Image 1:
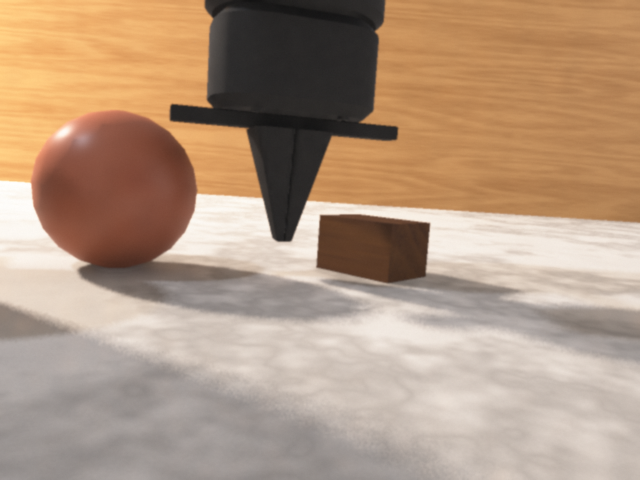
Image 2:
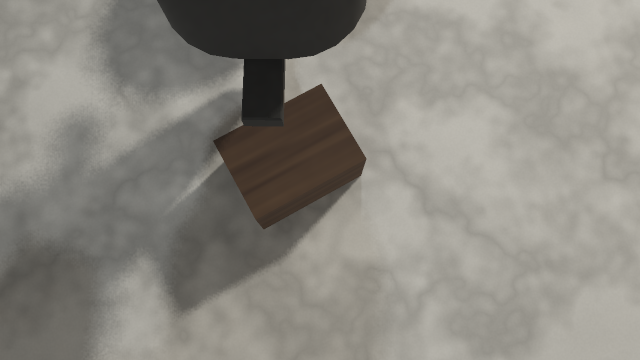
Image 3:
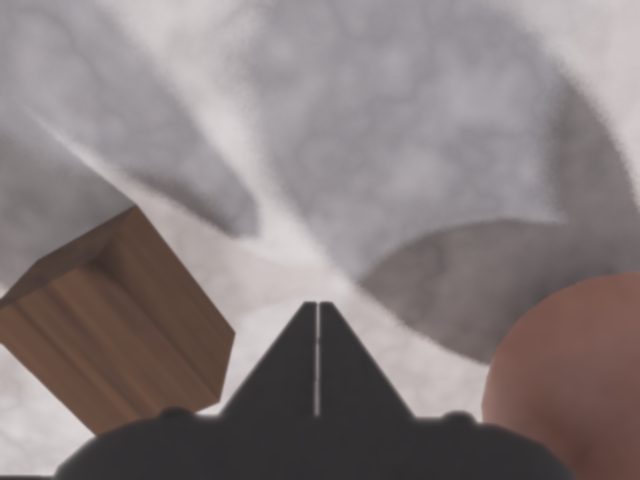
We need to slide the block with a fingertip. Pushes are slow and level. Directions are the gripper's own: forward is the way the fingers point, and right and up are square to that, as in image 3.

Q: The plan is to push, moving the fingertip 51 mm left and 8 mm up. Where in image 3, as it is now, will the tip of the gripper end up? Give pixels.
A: [80, 284]

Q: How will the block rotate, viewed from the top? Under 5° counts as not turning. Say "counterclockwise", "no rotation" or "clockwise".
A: counterclockwise
